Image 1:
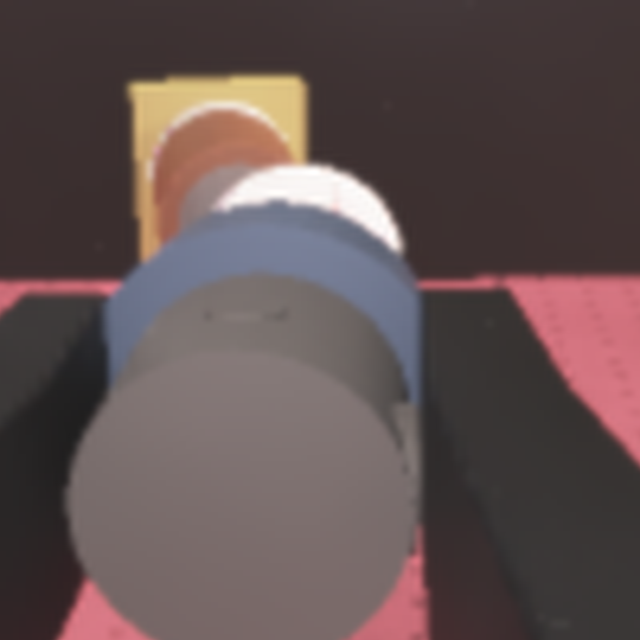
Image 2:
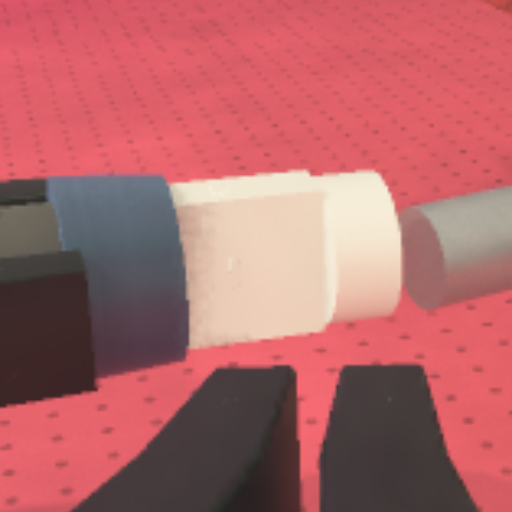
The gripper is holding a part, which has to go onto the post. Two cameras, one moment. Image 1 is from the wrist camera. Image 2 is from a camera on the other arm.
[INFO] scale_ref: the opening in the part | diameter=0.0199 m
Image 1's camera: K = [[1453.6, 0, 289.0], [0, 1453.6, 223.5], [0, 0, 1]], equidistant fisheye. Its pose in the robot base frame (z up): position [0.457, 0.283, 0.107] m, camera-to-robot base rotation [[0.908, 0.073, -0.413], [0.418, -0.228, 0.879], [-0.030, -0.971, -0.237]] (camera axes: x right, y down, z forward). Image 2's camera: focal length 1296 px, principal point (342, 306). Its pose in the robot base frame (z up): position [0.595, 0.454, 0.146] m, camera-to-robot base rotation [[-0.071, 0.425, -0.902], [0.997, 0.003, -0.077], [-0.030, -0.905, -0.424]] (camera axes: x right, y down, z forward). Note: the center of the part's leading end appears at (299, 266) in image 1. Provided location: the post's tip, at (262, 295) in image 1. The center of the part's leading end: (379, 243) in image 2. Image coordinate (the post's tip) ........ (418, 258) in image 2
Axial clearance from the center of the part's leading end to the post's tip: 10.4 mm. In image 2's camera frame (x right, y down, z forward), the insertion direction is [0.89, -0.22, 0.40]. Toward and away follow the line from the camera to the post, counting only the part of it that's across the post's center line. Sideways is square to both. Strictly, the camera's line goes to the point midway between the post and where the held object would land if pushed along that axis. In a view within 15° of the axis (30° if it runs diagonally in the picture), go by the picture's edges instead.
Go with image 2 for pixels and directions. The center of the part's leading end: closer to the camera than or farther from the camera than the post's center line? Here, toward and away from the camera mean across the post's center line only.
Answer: closer
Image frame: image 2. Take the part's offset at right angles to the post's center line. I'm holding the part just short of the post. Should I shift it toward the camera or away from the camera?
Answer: I should shift it away from the camera.
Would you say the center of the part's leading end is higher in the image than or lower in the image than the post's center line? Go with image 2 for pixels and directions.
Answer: higher
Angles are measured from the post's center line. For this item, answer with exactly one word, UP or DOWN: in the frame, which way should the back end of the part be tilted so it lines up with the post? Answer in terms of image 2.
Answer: DOWN
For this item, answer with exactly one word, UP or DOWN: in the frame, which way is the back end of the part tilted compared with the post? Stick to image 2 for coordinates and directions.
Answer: UP
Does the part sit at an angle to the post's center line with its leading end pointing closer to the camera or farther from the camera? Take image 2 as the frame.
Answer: closer
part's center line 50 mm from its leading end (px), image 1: (269, 394)
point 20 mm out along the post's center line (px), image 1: (277, 342)
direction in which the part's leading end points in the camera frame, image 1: [0.06, -0.21, 0.98]
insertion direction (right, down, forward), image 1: [-0.11, -0.23, 0.97]
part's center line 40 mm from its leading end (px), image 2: (155, 269)
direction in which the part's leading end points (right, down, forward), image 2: [0.96, -0.12, 0.27]
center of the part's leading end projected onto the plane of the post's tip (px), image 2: (429, 232)
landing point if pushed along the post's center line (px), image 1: (290, 245)
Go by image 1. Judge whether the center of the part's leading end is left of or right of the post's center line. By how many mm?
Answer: right, 5.9 mm
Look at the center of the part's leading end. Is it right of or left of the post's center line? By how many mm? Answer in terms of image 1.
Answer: right, 5.9 mm
